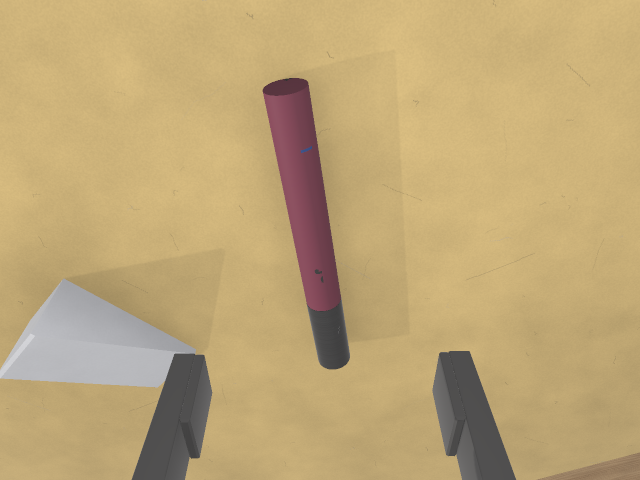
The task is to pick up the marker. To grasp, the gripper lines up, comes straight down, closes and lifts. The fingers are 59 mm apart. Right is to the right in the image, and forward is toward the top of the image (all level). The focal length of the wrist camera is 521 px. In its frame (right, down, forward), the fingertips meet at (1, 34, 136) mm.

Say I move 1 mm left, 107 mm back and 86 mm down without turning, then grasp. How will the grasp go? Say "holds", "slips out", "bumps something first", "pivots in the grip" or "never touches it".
never touches it

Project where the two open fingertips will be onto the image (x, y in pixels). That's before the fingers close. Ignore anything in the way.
(261, 373) and (376, 372)

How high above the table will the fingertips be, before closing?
9 mm
